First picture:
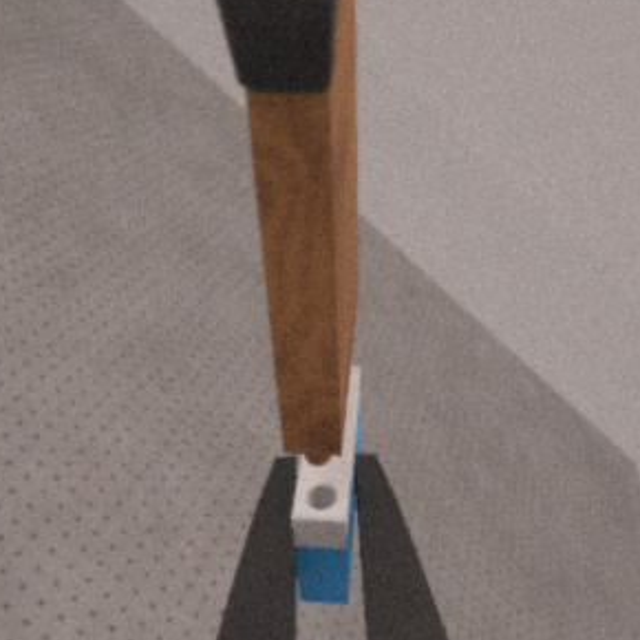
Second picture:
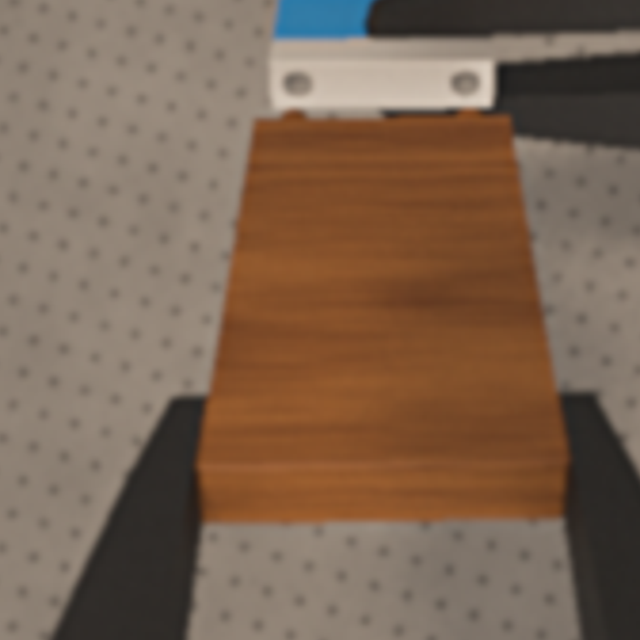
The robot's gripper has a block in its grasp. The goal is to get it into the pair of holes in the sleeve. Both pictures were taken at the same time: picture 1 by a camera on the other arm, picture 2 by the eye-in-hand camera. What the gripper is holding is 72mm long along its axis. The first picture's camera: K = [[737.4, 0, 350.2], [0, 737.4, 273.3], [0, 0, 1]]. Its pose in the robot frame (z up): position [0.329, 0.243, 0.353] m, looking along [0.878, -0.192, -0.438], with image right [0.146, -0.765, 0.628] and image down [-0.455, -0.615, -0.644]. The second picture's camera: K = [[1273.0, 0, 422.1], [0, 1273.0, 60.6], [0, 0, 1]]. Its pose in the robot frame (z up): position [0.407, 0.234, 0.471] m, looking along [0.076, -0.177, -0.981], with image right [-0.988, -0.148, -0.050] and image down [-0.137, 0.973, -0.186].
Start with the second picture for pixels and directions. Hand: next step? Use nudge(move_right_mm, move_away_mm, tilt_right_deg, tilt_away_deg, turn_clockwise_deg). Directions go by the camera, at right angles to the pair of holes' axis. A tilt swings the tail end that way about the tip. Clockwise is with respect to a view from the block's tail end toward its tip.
nudge(0.0, 0.0, 0, 0, 0)

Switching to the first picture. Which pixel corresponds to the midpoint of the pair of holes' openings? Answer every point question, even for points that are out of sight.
[328, 432]

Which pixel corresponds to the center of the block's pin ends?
[327, 395]

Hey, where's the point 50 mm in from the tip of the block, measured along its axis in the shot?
[313, 114]

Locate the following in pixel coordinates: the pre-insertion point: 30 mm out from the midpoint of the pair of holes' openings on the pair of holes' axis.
[322, 297]

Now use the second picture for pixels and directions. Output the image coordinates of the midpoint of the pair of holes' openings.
[382, 85]

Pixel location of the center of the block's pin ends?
[382, 116]

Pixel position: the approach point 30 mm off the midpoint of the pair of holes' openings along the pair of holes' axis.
[382, 197]

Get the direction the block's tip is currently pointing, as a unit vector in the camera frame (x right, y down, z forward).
[-0.03, -0.48, 0.88]

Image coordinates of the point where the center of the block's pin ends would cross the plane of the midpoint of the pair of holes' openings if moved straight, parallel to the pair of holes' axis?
[382, 85]

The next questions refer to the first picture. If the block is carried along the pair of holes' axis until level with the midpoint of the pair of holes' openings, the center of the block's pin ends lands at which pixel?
[328, 432]

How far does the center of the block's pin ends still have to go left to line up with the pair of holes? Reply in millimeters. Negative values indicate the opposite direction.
0
